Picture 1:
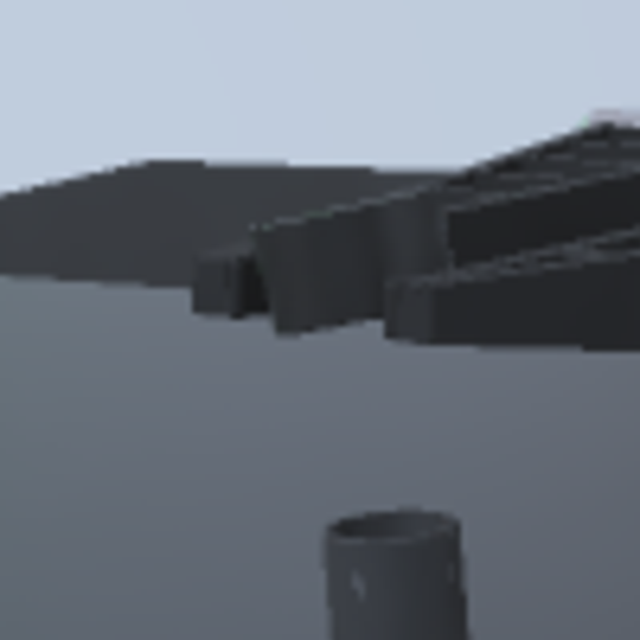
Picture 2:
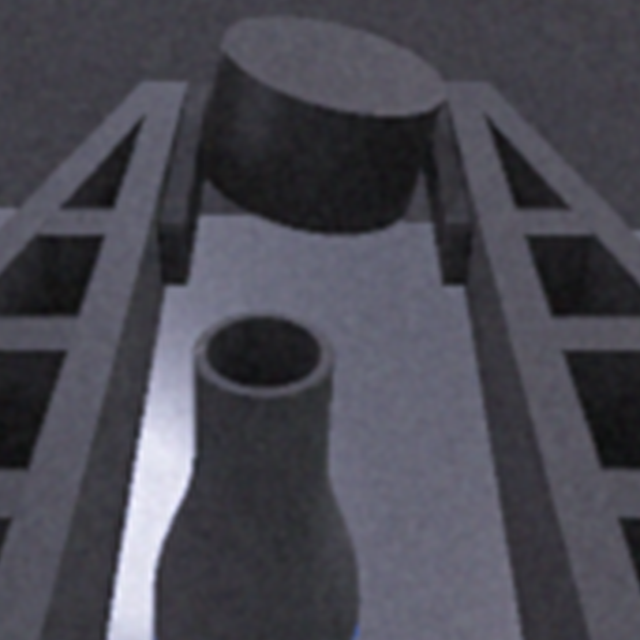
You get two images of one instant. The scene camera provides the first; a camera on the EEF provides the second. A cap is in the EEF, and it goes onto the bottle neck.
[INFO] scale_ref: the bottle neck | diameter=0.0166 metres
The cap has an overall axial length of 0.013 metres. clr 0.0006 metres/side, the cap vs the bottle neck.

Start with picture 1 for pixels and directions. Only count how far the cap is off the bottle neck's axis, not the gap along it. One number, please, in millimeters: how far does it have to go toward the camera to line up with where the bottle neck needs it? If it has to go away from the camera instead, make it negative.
+5 mm

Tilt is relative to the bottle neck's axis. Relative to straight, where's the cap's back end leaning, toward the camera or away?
It's leaning away from the camera.

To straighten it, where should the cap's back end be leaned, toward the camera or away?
It should be leaned toward the camera.

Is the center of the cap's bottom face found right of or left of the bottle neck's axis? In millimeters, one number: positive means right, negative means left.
-1

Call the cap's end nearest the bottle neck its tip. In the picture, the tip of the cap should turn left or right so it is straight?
left

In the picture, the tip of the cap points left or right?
right
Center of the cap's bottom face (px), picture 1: [367, 316]
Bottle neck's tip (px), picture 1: [390, 525]
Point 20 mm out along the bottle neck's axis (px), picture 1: [376, 363]
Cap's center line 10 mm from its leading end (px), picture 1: [349, 236]
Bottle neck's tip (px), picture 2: [263, 350]
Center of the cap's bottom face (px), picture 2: [304, 177]
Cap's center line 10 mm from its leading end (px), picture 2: [327, 92]
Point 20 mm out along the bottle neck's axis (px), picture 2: [268, 201]
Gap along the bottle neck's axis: 25 mm
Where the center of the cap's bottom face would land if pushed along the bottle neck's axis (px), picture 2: [295, 370]
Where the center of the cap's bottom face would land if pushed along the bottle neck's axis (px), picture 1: [384, 516]

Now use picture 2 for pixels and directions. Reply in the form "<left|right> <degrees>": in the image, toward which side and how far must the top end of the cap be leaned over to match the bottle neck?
left 11
